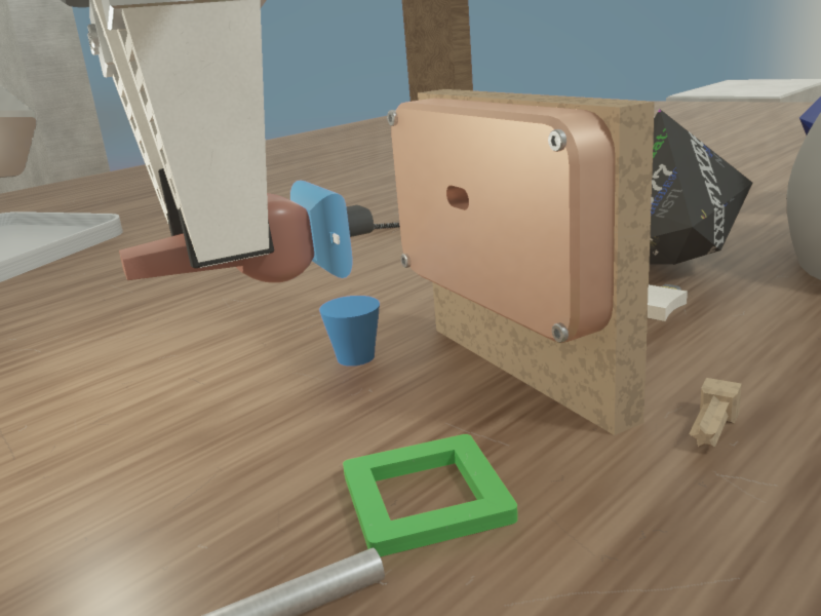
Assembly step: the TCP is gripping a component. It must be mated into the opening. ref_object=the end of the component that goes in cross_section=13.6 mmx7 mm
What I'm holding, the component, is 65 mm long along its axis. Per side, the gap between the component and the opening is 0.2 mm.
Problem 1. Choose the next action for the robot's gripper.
Swing the component's back end 3° closer to the camera, pivoting on its tip. Shift the component 19 mm farther from the camera. Then slide it straight in.

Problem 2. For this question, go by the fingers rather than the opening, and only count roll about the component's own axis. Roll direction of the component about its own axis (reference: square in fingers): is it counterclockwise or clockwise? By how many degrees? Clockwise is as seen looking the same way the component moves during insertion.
11° clockwise

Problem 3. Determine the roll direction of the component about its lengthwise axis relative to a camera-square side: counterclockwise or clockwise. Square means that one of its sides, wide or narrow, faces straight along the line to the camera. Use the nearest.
Clockwise
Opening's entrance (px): (457, 197)
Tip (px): (364, 218)
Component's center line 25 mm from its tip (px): (278, 235)
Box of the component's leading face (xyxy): [356, 205, 373, 231]
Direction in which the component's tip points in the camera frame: [0.90, -0.22, 0.37]
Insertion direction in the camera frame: [0.87, -0.25, 0.43]
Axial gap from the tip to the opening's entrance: 42 mm
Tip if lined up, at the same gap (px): (340, 222)
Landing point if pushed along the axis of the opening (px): (488, 191)
